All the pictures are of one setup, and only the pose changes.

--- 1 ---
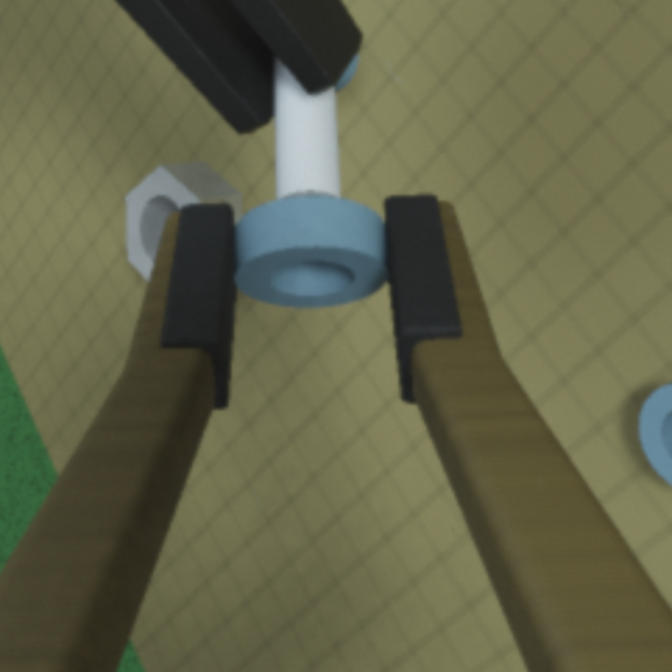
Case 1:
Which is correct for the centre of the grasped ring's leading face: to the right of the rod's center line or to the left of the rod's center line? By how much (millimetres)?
0.0 mm

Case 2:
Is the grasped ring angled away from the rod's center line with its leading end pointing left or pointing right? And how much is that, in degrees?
0°

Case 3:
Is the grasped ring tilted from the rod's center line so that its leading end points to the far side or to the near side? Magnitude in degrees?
0°

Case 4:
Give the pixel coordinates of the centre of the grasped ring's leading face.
(309, 229)

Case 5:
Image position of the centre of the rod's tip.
(308, 205)

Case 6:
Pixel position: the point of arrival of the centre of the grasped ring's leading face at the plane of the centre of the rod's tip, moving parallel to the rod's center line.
(308, 205)

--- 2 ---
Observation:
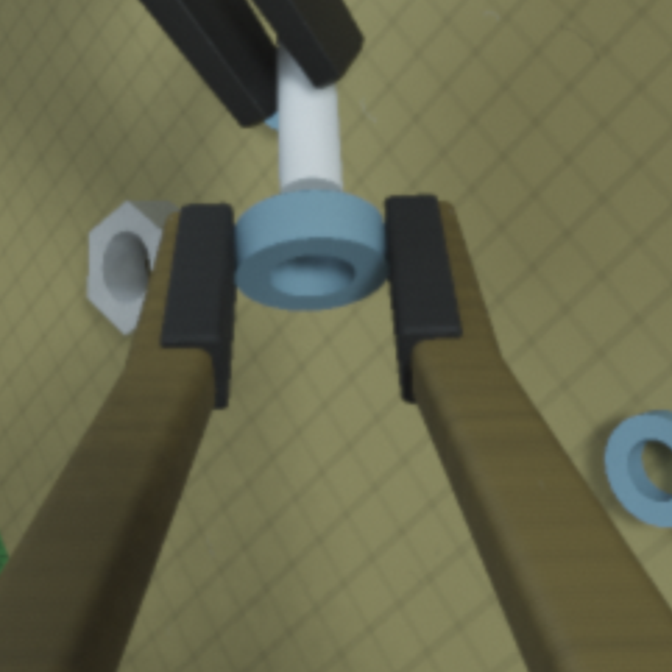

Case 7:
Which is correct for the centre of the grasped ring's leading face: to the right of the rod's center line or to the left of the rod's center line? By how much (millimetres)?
left, 0.6 mm

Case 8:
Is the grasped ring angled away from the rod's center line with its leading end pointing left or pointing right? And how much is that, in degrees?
left, 2°

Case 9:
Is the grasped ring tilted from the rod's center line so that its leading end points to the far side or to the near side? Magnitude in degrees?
0°

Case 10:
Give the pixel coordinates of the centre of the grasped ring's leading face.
(308, 228)

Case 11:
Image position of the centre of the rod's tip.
(311, 194)

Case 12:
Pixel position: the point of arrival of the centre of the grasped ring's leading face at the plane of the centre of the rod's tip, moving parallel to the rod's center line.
(307, 187)

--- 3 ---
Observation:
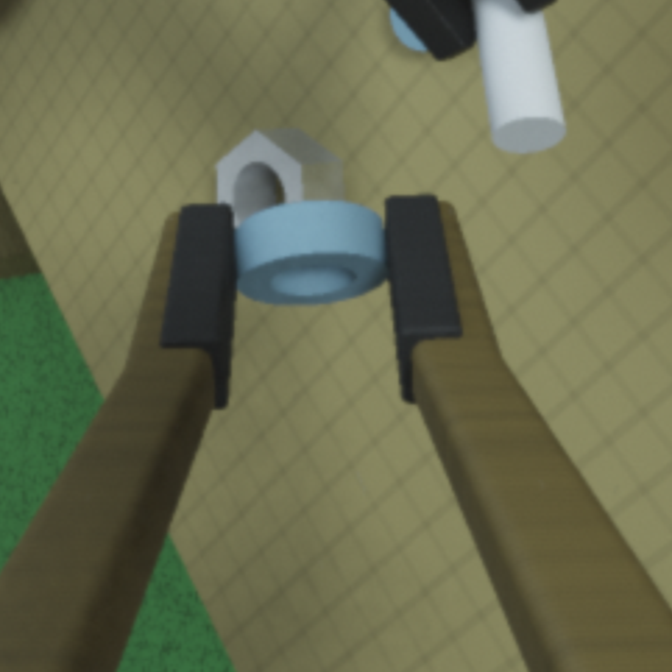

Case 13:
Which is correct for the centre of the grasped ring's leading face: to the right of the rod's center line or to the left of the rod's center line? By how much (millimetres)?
left, 30.5 mm

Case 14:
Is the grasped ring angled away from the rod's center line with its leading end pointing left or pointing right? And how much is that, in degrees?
left, 3°

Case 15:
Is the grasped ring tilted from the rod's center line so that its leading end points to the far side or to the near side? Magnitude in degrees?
near side, 4°

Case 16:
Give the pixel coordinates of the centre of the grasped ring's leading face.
(308, 229)

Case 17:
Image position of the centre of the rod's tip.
(528, 135)

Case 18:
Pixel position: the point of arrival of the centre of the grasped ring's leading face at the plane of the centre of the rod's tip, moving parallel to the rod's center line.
(307, 210)

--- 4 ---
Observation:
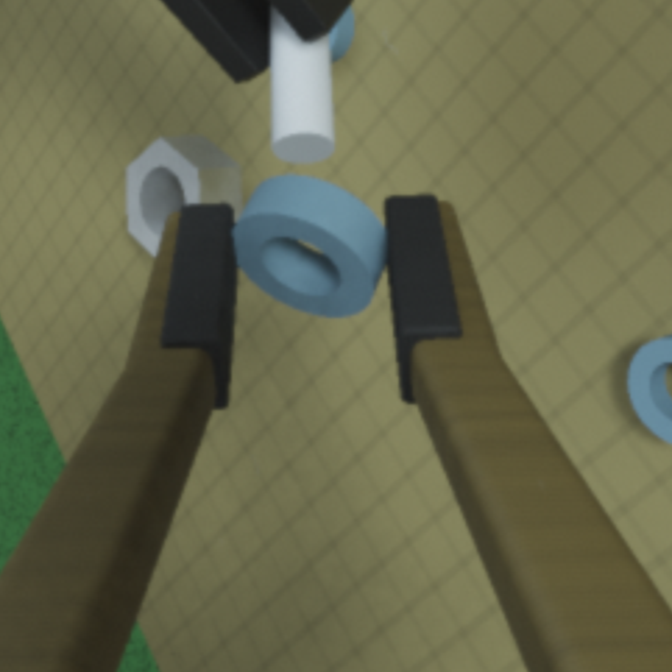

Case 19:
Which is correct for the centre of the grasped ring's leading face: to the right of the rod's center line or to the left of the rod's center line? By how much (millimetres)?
right, 1.9 mm

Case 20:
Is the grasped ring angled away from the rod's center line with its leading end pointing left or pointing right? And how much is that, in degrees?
right, 23°

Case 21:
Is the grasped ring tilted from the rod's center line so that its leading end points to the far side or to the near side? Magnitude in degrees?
far side, 13°

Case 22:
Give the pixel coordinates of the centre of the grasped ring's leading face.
(319, 226)

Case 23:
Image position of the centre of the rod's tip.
(303, 148)

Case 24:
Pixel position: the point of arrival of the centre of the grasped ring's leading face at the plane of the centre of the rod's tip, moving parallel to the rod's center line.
(316, 148)

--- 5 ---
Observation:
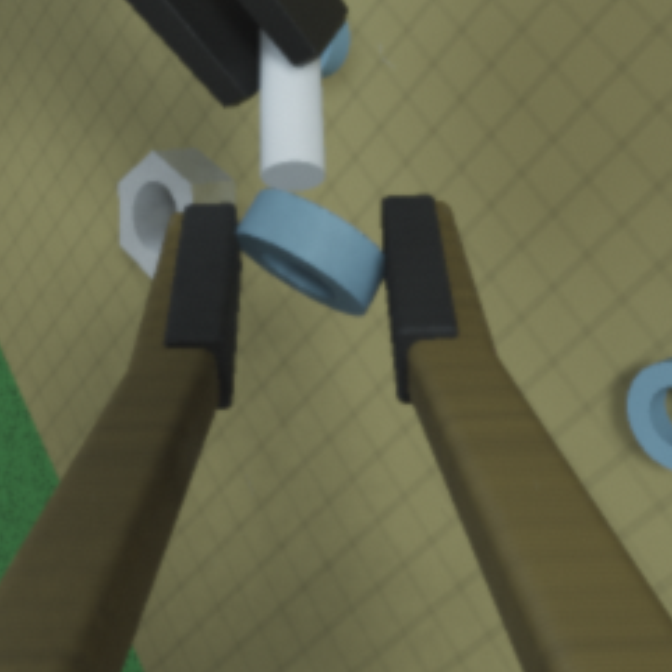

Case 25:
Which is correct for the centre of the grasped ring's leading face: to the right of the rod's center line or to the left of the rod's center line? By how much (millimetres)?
right, 4.1 mm

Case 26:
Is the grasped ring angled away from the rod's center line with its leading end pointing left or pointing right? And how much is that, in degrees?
right, 31°

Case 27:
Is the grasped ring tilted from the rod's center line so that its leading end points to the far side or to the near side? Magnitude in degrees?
near side, 9°

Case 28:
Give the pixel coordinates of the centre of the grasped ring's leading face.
(324, 229)

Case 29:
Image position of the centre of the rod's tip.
(293, 176)

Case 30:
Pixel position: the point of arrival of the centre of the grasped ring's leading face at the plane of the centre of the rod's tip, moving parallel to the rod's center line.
(321, 181)
